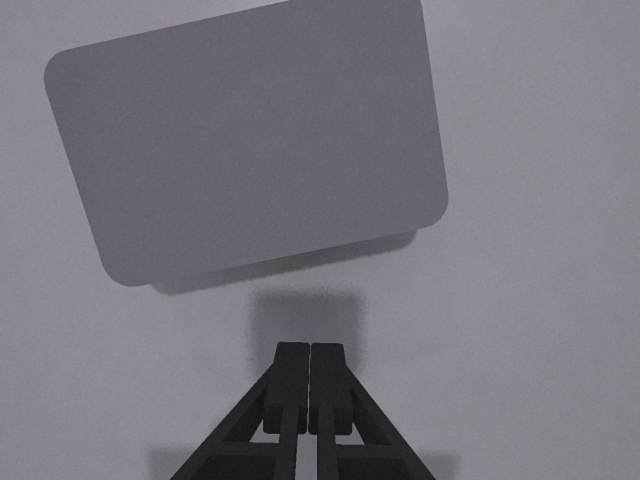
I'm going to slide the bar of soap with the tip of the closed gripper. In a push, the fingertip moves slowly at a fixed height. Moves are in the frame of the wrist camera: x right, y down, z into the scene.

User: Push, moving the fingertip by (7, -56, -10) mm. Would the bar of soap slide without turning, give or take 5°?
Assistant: No

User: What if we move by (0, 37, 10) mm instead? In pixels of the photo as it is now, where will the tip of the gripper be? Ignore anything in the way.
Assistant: (310, 453)

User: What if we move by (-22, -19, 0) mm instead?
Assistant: (241, 293)
